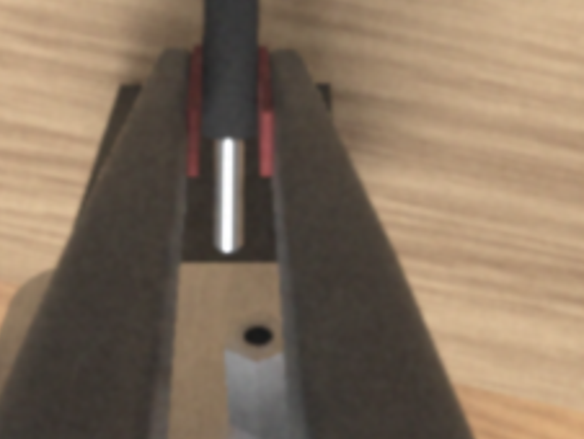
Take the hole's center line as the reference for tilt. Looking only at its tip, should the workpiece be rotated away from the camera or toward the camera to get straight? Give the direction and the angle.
Away from the camera, 9.1°
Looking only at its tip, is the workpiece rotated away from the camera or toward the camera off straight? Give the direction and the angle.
Toward the camera, 9.1°
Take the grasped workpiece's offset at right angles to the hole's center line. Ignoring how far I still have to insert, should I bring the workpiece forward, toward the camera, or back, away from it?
I should bring it forward.
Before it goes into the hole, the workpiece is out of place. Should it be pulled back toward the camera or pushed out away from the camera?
Pulled back
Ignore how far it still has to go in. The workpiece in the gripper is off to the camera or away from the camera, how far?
Away from the camera, 7 mm.
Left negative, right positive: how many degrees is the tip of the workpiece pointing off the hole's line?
-3.6°
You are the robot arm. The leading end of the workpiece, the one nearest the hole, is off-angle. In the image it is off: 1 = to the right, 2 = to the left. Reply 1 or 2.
2
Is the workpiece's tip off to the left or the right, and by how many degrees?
The left, 3.6°
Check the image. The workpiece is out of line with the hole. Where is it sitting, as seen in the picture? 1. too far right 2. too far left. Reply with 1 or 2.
2
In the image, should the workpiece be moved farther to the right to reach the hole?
Yes
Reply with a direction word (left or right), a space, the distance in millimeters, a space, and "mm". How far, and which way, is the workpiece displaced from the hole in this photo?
left 4 mm
